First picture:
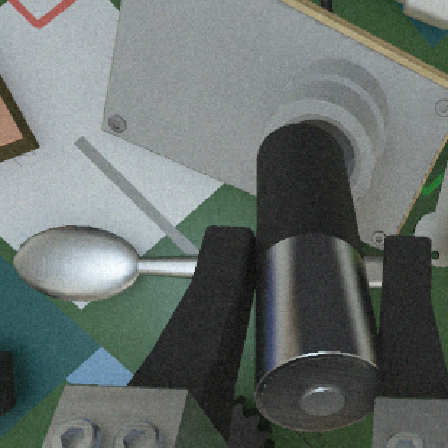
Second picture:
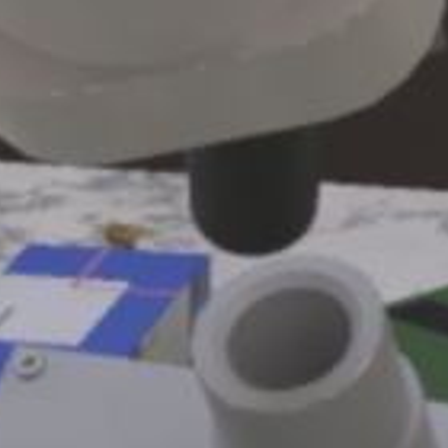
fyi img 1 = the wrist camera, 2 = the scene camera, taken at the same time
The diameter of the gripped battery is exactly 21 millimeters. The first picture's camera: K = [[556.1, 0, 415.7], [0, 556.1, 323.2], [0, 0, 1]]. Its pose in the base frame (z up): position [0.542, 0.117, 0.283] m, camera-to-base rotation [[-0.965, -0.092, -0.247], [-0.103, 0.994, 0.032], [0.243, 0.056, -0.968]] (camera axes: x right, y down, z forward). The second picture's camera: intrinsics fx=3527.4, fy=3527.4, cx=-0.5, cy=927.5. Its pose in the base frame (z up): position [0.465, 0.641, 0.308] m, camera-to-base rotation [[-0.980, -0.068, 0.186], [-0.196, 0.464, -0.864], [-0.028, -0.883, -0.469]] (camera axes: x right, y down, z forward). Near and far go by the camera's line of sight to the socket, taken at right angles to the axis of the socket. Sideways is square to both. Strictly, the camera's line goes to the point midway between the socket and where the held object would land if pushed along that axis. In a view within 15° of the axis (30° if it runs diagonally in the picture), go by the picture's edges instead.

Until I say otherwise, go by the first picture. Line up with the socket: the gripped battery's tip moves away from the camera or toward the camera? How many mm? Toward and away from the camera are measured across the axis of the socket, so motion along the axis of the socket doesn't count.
away, 7 mm
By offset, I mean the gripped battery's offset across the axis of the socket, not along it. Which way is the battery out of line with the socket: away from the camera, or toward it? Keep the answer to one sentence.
It is out of line toward the camera.
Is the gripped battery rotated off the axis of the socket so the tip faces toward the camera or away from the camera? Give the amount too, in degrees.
toward, 5.0°
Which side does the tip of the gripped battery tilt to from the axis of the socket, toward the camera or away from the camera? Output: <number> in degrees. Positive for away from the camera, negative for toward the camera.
-5.0
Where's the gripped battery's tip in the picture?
[301, 163]
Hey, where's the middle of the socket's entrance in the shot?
[316, 160]
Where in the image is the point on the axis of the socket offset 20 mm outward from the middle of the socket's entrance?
[304, 186]
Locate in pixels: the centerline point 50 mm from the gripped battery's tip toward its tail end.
[314, 308]
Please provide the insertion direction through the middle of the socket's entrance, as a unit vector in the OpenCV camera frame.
[0.01, -0.57, 0.82]
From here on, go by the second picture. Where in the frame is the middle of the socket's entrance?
[286, 331]
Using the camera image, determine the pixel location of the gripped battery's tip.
[254, 201]
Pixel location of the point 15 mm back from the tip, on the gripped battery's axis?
[253, 152]
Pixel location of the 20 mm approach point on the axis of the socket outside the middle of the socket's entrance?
[259, 253]
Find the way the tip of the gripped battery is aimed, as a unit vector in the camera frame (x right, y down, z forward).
[0.07, 0.32, 0.94]
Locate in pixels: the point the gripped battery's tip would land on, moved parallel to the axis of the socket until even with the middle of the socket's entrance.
[286, 296]
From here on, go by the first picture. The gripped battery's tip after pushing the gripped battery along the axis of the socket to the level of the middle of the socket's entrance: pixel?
[316, 134]
